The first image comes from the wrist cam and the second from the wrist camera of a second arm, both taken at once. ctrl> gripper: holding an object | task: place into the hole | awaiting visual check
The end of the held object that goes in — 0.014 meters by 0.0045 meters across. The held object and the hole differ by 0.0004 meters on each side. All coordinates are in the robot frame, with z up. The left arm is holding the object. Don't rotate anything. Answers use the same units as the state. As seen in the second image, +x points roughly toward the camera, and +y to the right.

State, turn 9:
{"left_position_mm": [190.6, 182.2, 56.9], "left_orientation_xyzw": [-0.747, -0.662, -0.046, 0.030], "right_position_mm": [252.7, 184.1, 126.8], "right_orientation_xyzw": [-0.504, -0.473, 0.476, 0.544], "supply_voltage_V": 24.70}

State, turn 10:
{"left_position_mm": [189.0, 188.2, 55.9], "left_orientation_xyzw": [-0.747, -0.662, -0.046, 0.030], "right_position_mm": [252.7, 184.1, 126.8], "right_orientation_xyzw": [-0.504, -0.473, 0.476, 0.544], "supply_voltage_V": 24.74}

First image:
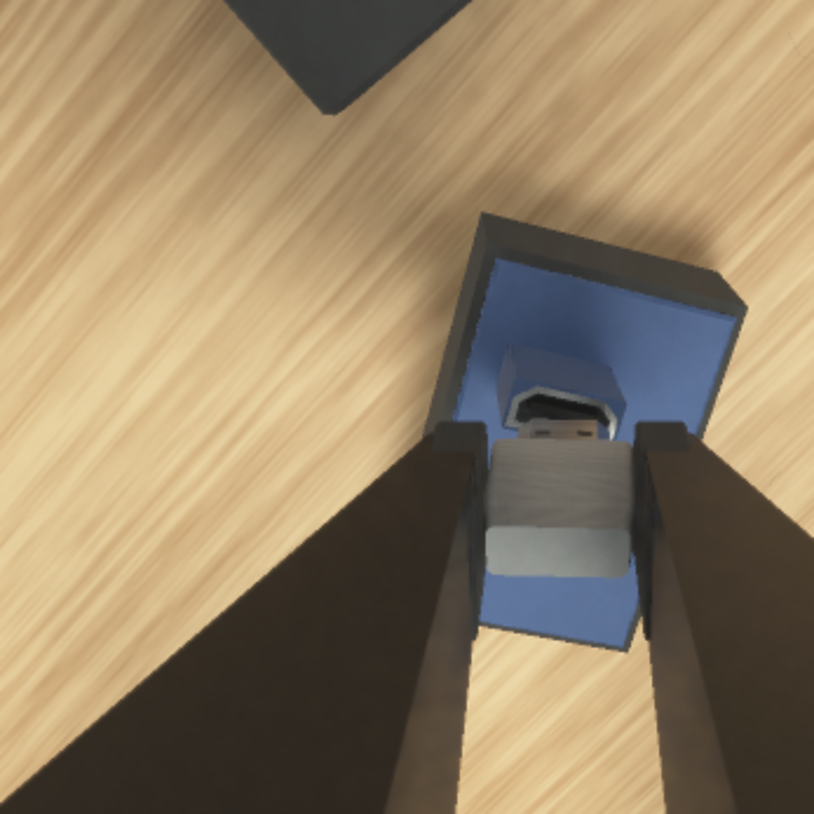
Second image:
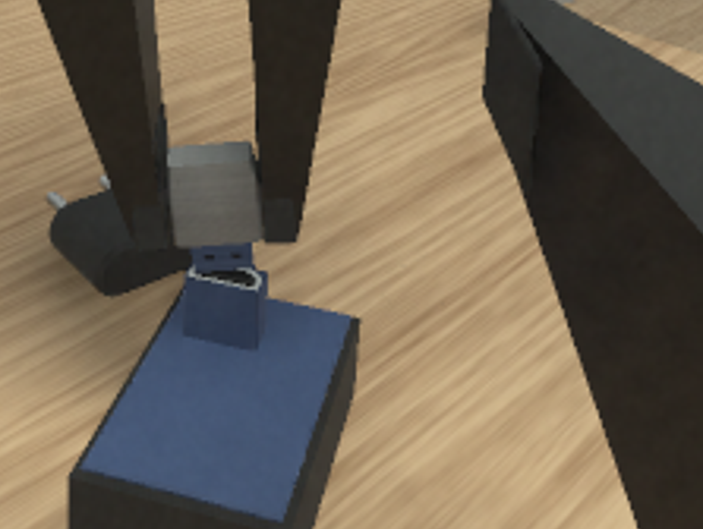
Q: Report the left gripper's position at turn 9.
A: [190.6, 182.2, 56.9]
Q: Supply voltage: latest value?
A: 24.74 V
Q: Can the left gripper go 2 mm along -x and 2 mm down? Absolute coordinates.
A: [187.0, 188.2, 53.9]
